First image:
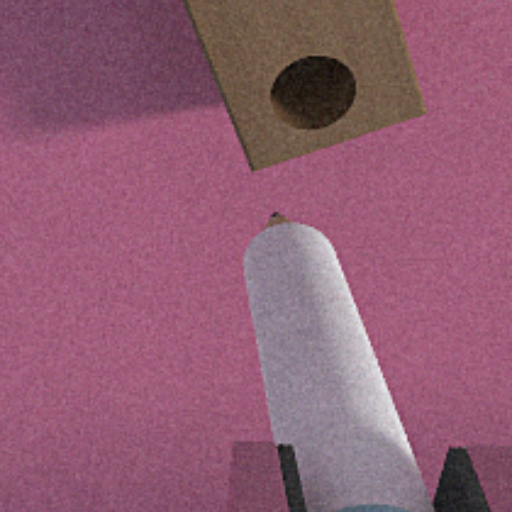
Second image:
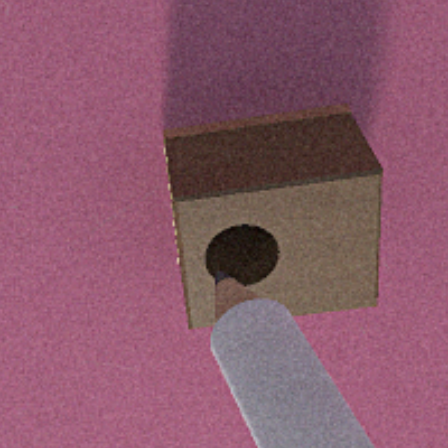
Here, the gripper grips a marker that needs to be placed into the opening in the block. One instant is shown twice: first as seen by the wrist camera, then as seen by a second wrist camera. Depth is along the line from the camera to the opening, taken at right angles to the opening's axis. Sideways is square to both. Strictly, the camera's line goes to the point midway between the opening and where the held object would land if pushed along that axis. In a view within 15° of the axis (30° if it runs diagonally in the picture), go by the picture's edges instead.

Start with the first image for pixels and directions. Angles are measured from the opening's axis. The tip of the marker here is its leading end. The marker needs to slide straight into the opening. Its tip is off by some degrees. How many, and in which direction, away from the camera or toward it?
11 degrees, away from the camera.
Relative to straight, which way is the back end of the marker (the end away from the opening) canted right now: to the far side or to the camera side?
Camera side
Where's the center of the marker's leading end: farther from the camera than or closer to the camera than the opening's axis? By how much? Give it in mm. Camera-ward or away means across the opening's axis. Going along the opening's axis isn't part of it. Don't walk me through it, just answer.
farther, 7.2 mm
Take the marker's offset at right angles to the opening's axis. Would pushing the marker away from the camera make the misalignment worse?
Yes
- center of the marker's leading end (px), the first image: (275, 216)
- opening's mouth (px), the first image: (313, 93)
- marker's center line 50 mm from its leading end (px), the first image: (318, 367)
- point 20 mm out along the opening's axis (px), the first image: (334, 143)
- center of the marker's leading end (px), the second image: (218, 274)
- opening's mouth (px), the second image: (241, 256)
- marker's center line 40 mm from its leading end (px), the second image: (296, 414)
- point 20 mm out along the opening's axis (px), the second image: (255, 309)
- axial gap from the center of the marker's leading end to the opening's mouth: 26.2 mm
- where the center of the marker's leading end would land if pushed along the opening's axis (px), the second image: (205, 206)
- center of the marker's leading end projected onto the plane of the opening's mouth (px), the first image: (255, 145)
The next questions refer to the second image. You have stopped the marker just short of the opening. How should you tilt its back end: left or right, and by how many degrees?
Left, 10°
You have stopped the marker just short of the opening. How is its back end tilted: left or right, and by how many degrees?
Right, 10°
